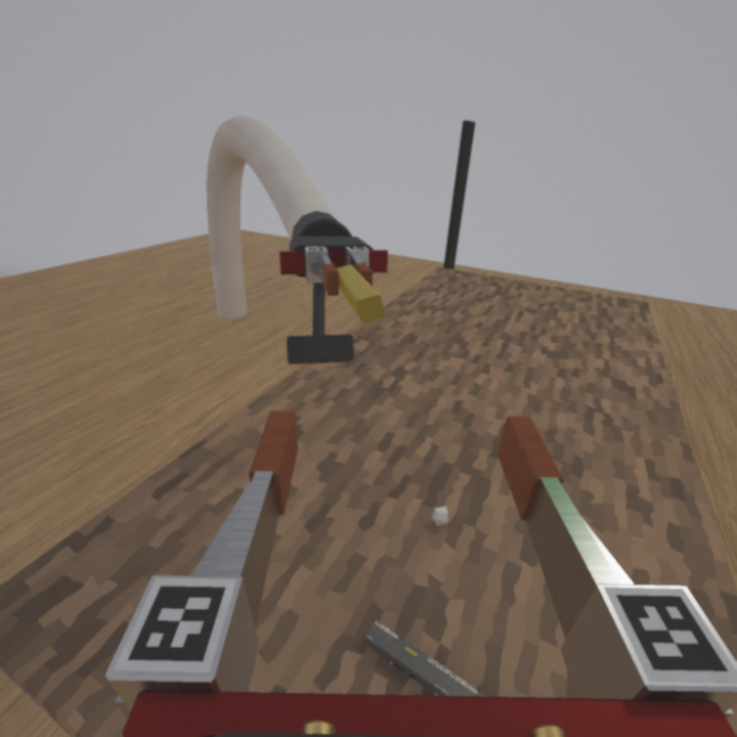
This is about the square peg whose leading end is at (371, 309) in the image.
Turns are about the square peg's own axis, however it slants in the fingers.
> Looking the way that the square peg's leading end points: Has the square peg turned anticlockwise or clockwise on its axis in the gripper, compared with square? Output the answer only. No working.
Clockwise
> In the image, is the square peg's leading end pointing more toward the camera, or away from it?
Toward
